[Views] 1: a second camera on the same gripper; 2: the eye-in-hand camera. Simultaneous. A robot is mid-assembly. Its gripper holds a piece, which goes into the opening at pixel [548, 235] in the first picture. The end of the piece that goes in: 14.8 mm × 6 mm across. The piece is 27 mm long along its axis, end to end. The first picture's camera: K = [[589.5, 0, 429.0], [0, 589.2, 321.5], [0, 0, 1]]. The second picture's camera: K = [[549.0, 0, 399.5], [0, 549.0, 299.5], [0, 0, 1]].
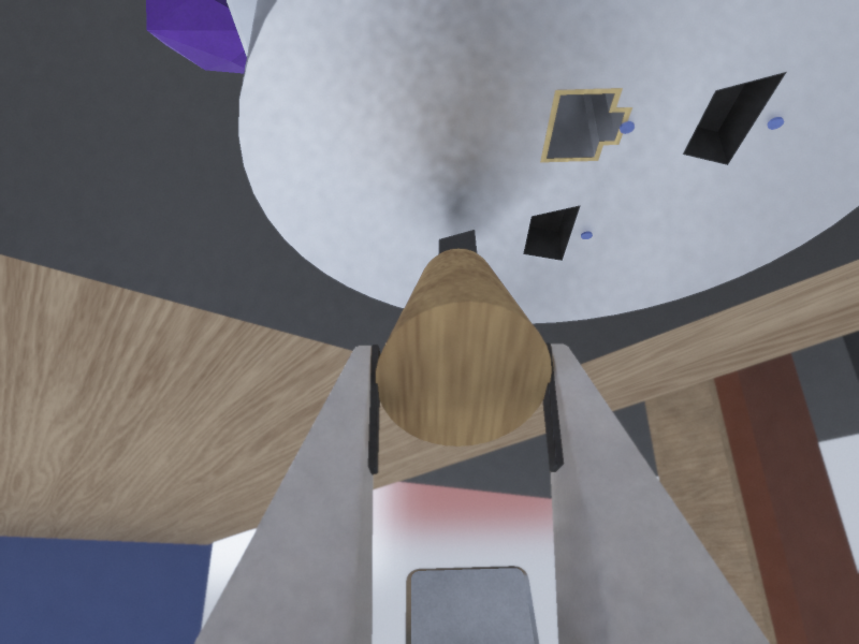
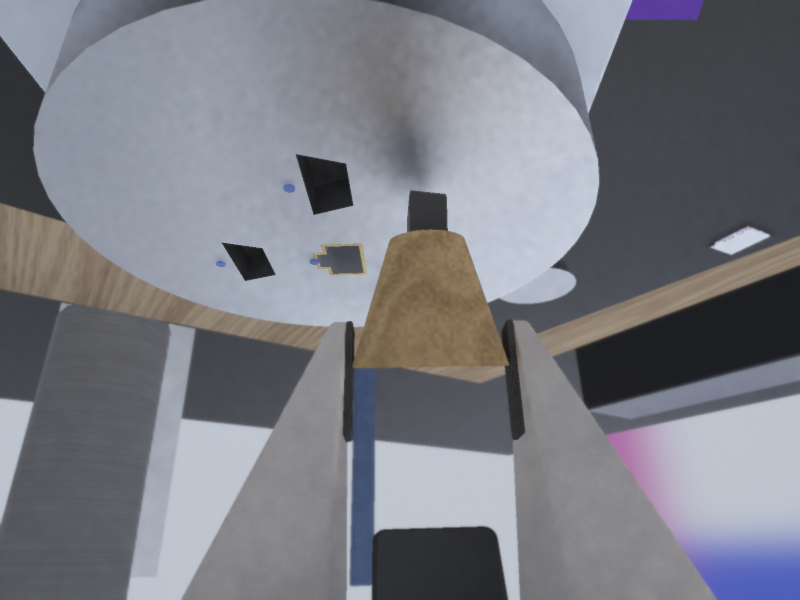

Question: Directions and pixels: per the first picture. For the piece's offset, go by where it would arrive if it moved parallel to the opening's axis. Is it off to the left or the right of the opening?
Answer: left

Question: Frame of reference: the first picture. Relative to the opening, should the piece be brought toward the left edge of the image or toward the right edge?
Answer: It should be brought toward the right edge.

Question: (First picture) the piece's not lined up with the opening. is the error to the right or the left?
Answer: to the left

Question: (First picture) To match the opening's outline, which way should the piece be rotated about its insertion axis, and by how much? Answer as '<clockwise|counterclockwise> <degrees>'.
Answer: counterclockwise 2

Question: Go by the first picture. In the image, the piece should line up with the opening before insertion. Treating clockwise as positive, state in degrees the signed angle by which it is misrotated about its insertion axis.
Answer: +2°

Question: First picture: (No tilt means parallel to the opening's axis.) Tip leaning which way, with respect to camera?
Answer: Away from the camera.

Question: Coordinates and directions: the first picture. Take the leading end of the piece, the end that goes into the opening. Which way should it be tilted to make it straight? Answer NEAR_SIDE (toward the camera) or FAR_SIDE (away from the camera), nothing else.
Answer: NEAR_SIDE

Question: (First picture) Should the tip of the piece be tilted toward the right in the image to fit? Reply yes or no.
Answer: yes
